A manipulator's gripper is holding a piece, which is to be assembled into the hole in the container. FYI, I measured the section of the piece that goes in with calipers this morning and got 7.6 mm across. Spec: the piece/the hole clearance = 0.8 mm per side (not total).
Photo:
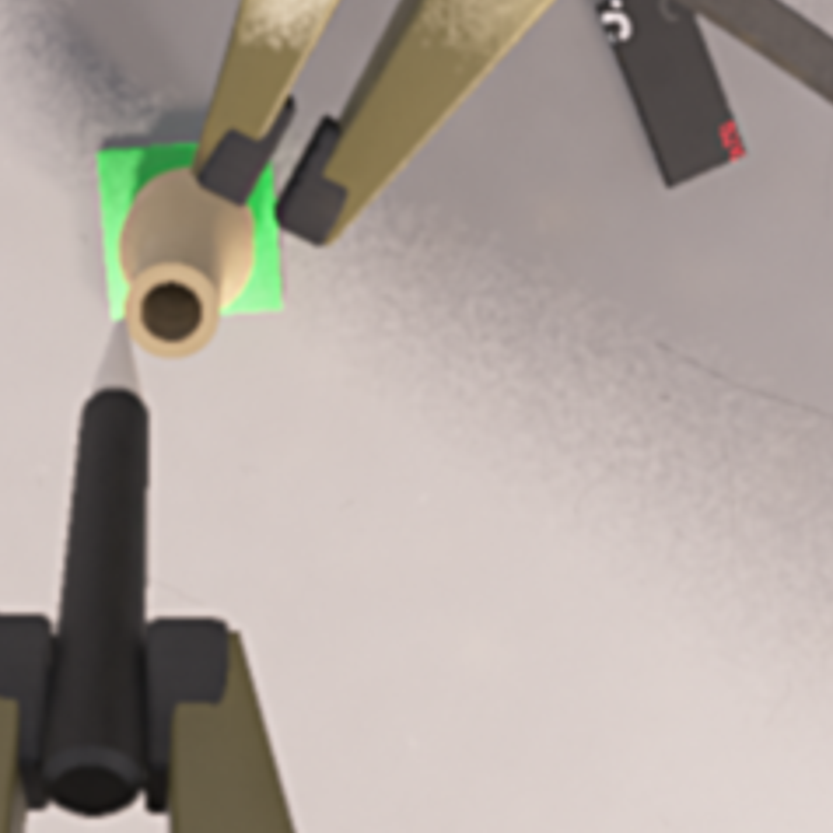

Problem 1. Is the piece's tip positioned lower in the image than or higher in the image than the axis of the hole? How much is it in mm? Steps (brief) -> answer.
Tip at (121, 321), hole at (171, 312)
Gap along the axis ≈ 11.4 mm
Pushed straight in, it lands at (129, 300)
Its miss has a component of 10.5 px toward the top of the picture
Scale that way ≈ 6.78 px/mm
Offset = 10.5 / 6.78 = 1.5 mm
Answer: 1.5 mm higher

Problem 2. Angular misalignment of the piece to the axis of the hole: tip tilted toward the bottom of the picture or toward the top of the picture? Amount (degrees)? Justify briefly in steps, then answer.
Tip at (121, 321)
50 mm back along its center line: (107, 535)
If it were straight, that would be at (72, 453)
The difference has a component of 84.1 px toward the bottom of the picture
At about 9.27 px/mm, that's 84.1 / 9.27 = 9.1 mm
Its tail end leans asin(9.1 / 50) = 10° that way, so its tip points toward the top of the picture
Answer: 10° up

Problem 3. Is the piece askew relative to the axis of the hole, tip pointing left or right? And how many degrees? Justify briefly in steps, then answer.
Tip at (121, 321)
50 mm back along its center line: (107, 535)
If it were straight, that would be at (72, 453)
The difference has a component of 32.9 px right
At about 10.0 px/mm, that's 32.9 / 10.0 = 3.3 mm
Its tail end leans asin(3.3 / 50) = 4° that way, so its tip points left
Answer: 4° left

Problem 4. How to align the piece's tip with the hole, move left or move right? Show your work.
Tip at (121, 321), hole at (171, 312)
Gap along the axis ≈ 11.4 mm
Pushed straight in, it lands at (129, 300)
Its miss has a component of 42.3 px left
Scale that way ≈ 6.99 px/mm
Offset = 42.3 / 6.99 = 6.1 mm
Answer: Right

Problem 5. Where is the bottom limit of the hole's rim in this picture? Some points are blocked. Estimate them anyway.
(171, 342)

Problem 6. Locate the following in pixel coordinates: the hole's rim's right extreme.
(203, 312)

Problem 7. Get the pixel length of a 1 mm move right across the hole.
7.0

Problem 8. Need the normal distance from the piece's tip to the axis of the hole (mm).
6.2
